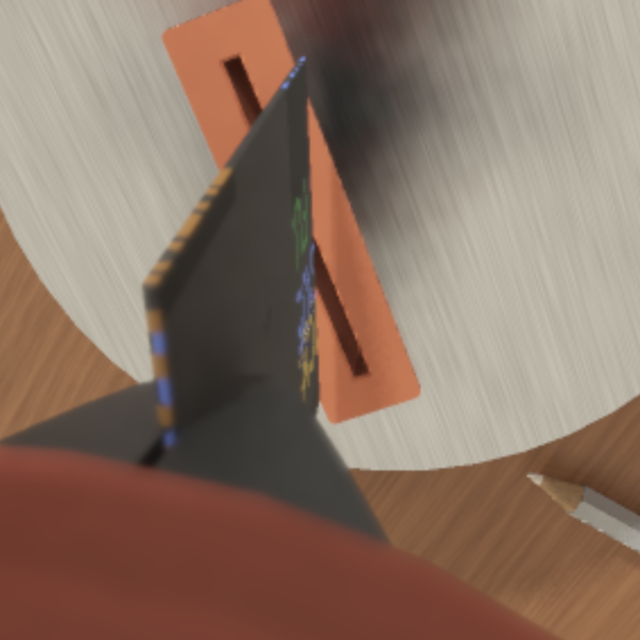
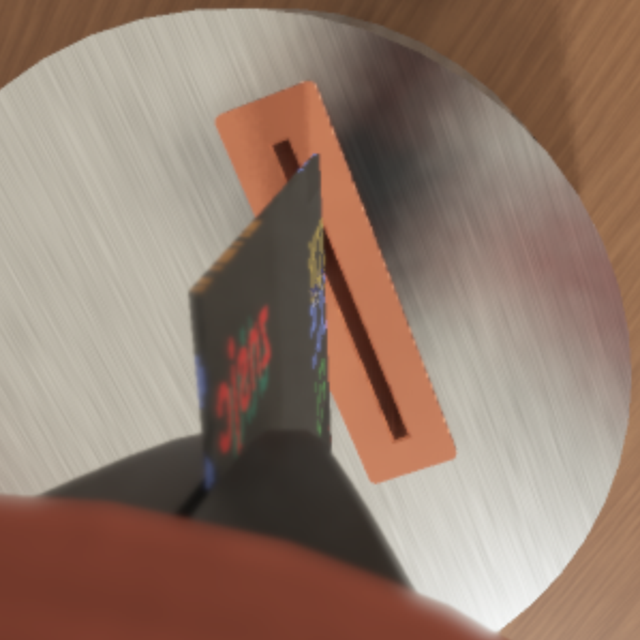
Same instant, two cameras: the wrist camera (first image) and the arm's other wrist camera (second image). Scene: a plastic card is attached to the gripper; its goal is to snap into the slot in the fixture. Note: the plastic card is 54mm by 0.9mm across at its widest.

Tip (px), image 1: x=310, y=240
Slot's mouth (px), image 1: x=300, y=228
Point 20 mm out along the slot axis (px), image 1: x=287, y=267
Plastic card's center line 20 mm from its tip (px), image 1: x=295, y=290
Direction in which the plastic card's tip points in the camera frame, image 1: [0.02, -0.43, 0.90]
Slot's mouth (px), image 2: x=344, y=300
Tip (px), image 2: x=324, y=324
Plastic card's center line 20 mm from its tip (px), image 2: x=312, y=363
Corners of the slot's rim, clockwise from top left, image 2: x=271, y=145, x=287, y=139, x=408, y=436, x=394, y=441
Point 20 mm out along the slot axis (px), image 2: x=333, y=338
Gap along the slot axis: 1.02 cm
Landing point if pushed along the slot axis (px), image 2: x=330, y=306
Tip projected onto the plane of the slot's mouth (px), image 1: x=316, y=222
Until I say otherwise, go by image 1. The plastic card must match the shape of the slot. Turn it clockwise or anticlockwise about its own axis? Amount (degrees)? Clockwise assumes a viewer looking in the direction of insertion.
Anticlockwise, 19.7 degrees
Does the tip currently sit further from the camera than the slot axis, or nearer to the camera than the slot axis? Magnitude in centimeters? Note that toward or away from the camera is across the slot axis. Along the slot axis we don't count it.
Nearer, 0.18 cm
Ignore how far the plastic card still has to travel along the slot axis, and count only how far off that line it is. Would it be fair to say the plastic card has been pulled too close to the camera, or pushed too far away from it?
pulled
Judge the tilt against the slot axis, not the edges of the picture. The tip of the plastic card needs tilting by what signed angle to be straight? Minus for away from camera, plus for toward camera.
-2.4°
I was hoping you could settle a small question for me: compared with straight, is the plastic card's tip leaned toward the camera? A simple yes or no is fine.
Yes
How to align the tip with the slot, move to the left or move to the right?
Left
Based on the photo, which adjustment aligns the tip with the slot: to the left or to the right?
Left
